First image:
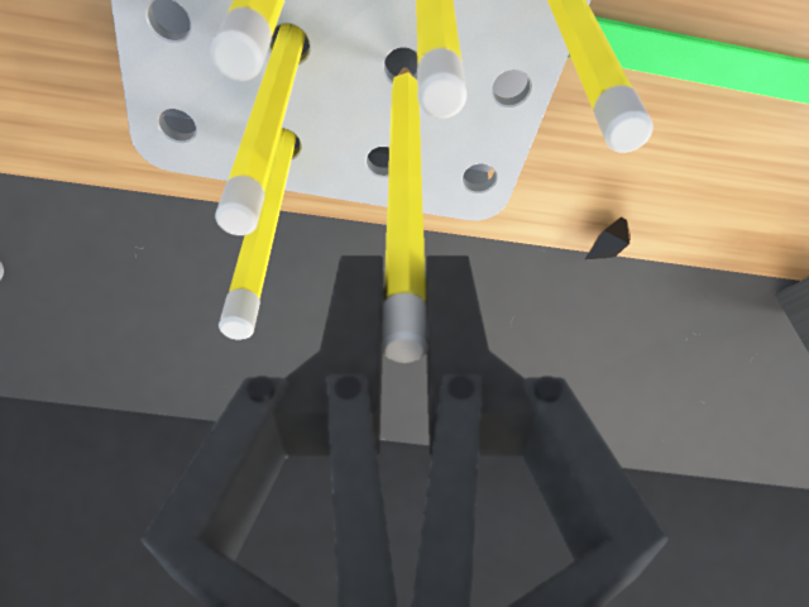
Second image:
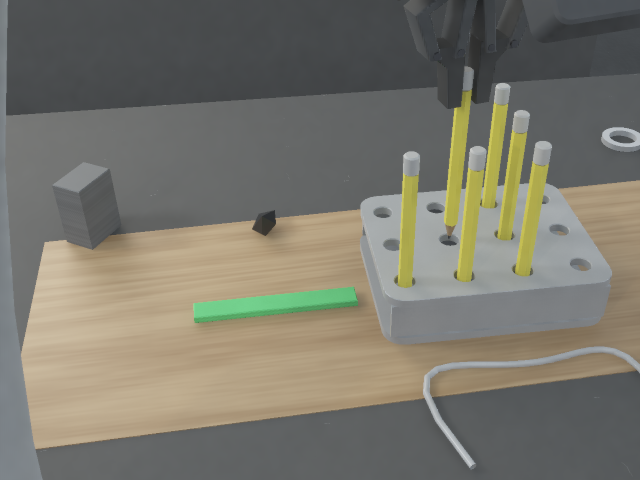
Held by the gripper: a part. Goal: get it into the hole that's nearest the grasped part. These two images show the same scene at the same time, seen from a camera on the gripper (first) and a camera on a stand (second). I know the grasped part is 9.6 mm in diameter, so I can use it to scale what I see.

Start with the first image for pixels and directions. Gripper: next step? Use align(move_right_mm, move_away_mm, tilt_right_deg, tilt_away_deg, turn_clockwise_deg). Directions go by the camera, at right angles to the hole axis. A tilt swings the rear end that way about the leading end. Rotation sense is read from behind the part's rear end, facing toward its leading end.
align(-0.7, 0.6, 0, 1, 0)

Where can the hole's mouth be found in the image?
x=403, y=67

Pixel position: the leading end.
x=405, y=67

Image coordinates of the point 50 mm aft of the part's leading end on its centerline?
x=404, y=144

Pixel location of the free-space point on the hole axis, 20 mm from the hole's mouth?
x=403, y=95

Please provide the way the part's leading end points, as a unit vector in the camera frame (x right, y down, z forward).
[0.00, -0.72, 0.69]

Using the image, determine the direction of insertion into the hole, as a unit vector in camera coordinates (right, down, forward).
[0.00, -0.73, 0.68]

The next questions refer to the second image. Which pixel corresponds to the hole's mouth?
x=449, y=239

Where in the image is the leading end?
x=449, y=238

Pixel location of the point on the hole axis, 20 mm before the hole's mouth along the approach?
x=451, y=215

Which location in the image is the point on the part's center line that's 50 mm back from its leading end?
x=455, y=177

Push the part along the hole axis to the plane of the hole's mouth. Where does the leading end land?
x=448, y=240

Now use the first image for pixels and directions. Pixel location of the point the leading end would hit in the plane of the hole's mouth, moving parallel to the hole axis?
x=405, y=65

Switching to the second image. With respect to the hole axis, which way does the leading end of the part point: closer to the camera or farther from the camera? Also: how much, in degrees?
Farther, 1°

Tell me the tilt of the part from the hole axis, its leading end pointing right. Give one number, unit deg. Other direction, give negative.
0
